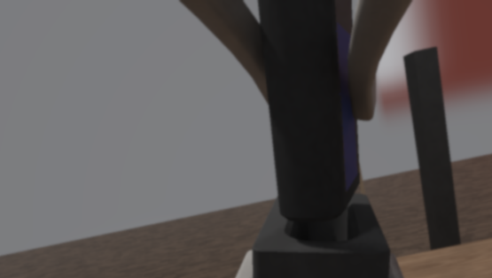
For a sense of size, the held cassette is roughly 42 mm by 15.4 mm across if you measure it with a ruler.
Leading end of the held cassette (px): (325,200)
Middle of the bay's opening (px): (322,214)
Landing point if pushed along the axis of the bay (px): (324,220)
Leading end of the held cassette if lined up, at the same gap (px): (322,195)
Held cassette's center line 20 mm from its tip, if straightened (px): (327,123)

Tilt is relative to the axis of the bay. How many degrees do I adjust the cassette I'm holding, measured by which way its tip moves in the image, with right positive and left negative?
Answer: -5°

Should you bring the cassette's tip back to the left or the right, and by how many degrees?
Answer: The left, 5°

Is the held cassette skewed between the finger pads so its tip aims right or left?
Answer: Right

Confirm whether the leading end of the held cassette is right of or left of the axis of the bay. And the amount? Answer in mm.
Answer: 0.7 mm right

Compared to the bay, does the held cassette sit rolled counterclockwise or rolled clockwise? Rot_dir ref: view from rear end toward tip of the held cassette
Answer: Clockwise

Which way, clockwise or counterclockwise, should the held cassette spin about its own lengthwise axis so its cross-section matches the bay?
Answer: Counterclockwise

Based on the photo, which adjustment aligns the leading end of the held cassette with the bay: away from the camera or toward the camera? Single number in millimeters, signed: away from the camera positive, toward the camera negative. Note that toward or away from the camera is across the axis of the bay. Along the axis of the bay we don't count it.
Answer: 6.0

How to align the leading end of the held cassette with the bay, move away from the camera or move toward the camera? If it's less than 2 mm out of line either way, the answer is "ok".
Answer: Away

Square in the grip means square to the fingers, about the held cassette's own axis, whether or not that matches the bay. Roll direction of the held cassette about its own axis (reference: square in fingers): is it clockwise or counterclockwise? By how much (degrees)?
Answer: 0 degrees

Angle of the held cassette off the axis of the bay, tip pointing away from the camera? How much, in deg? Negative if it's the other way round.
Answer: 0

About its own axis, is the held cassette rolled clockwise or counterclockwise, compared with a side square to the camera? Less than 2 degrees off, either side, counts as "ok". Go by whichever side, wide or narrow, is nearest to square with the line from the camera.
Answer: Clockwise
